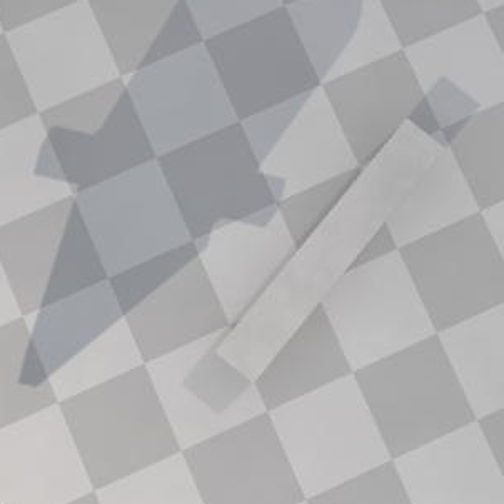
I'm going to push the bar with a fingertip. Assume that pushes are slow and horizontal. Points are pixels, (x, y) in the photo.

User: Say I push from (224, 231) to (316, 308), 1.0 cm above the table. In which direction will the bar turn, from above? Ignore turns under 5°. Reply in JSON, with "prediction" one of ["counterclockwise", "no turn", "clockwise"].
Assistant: {"prediction": "counterclockwise"}
